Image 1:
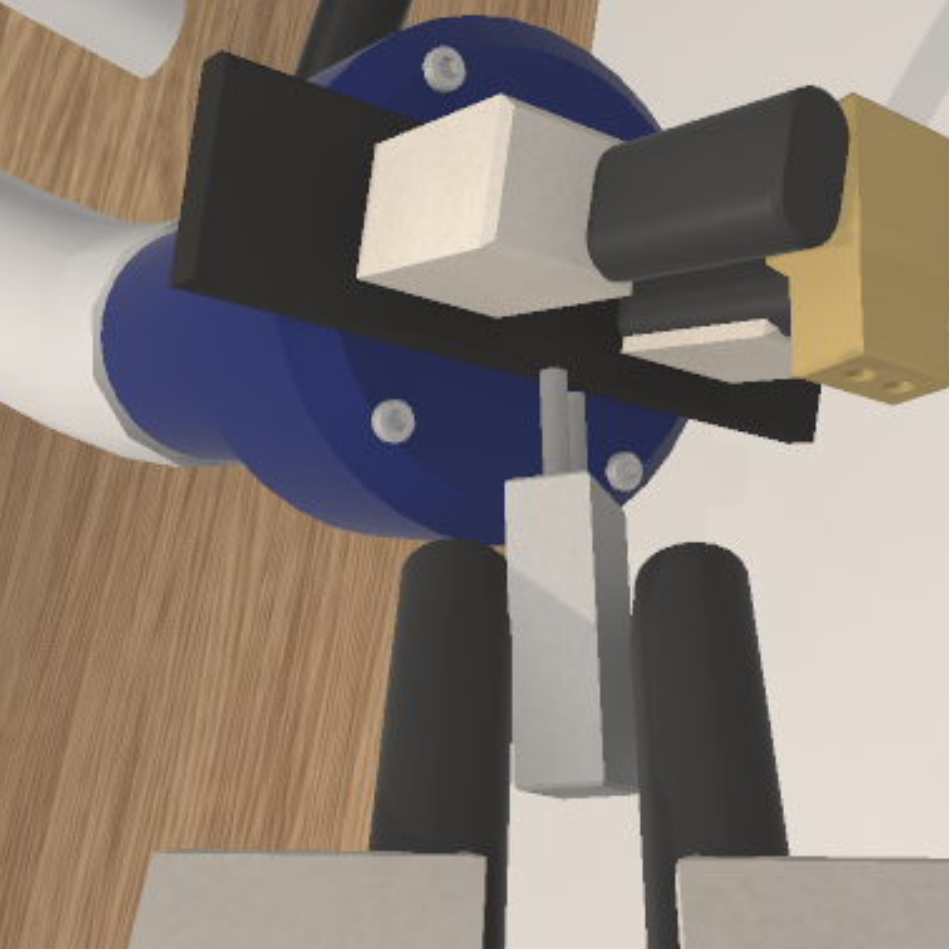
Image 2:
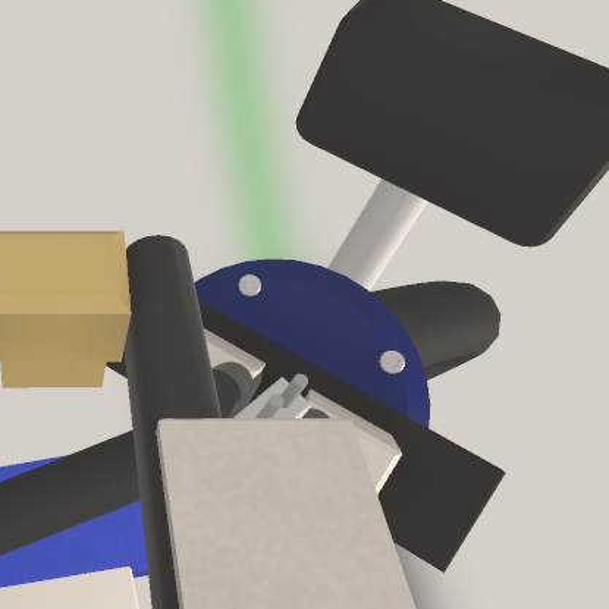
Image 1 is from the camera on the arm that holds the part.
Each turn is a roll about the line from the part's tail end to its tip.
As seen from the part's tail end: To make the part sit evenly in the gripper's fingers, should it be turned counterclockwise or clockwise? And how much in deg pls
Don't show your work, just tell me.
clockwise, 16.6°
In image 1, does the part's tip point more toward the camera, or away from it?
away
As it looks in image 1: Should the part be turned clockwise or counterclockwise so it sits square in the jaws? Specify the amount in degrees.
clockwise, 16.6°
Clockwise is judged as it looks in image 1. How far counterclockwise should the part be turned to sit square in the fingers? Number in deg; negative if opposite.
-16.6
